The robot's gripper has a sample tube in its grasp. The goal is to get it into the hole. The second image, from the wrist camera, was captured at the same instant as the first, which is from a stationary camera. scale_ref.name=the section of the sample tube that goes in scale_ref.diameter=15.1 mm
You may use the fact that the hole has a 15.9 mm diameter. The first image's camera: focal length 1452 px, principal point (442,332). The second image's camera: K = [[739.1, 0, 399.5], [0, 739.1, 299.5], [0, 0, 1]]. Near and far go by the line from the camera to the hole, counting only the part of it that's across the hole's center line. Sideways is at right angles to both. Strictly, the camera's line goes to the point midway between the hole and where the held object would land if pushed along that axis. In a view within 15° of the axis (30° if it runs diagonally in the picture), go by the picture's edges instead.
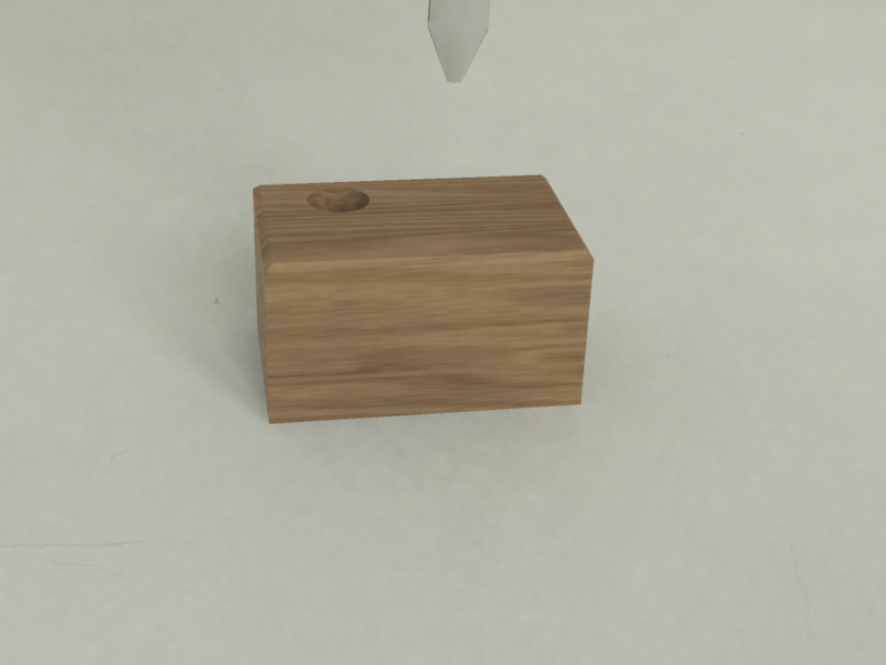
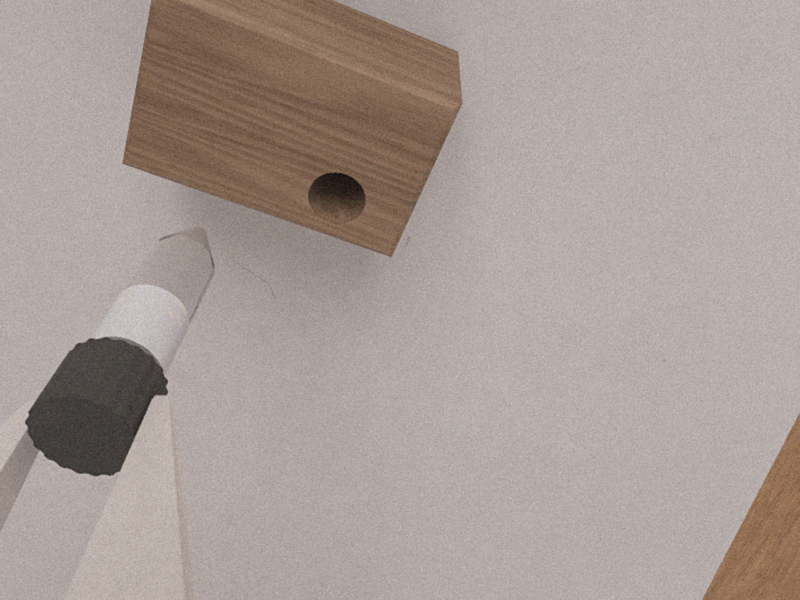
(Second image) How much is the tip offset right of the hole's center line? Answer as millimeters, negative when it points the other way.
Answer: -30
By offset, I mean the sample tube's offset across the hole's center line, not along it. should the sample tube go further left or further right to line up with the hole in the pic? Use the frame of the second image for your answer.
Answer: further right
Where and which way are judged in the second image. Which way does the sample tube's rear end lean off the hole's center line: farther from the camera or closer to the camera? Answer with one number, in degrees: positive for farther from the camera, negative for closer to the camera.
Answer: 0
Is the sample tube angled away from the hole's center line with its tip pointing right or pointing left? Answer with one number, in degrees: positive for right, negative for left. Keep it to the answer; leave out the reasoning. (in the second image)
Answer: 2
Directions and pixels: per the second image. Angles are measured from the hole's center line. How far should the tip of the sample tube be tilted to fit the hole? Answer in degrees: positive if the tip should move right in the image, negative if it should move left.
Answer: -2°
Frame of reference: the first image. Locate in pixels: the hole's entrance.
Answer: (338,199)
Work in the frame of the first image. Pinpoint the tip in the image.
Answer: (454,80)
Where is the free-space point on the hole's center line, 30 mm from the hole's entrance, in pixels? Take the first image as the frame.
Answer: (338,86)
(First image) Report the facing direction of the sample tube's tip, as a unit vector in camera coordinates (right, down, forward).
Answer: [-0.06, 0.88, 0.48]
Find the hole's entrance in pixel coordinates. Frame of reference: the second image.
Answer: (336,198)
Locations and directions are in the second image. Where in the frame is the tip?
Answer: (198,233)
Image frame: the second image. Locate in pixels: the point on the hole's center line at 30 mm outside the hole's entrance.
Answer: (323,258)
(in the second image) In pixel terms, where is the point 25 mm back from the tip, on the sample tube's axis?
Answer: (165,292)
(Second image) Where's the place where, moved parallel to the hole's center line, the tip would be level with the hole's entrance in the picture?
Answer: (226,178)
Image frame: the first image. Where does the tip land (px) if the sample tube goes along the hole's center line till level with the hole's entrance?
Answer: (450,186)
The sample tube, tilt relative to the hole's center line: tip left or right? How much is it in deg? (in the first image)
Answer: 2° left
